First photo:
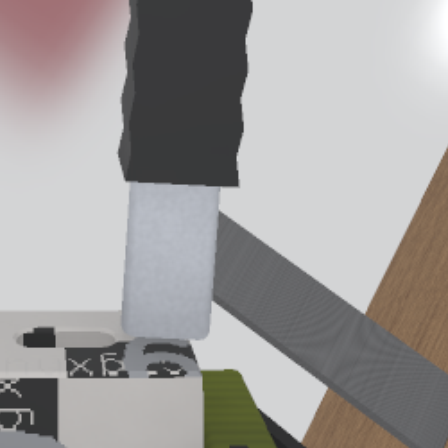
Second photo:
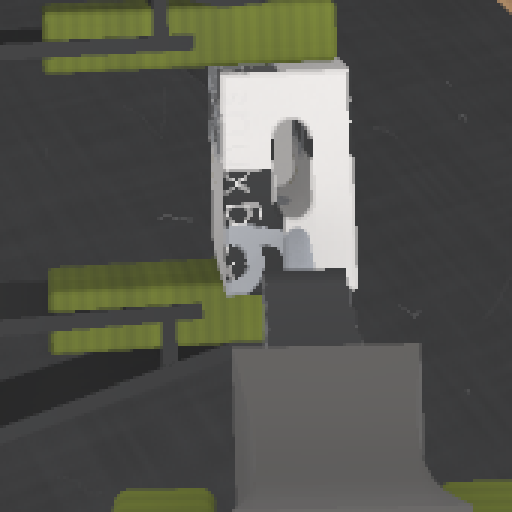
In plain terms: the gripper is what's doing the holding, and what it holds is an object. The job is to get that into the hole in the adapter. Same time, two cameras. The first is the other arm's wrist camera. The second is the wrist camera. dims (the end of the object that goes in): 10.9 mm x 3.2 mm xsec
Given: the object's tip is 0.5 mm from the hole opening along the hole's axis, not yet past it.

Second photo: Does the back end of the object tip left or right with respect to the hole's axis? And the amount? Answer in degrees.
Left, 4 degrees
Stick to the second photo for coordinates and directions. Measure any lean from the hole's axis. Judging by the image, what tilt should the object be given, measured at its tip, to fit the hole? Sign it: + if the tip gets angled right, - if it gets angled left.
-4°
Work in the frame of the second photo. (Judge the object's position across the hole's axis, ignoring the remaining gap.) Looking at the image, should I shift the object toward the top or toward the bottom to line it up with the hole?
Shift it toward the top of the image.
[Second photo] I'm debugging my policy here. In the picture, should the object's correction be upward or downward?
Upward
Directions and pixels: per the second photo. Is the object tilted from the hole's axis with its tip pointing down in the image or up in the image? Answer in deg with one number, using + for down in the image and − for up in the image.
-4
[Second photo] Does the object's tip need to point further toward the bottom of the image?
Yes
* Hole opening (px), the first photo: [65, 337]
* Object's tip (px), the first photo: [164, 331]
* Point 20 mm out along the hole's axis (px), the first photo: [64, 174]
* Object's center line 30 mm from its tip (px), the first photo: [181, 92]
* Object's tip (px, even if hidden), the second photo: [298, 270]
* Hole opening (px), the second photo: [292, 169]
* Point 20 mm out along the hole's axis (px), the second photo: [312, 204]
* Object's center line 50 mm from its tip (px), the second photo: [321, 442]
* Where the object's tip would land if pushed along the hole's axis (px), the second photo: [297, 269]
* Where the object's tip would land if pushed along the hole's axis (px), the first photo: [164, 335]
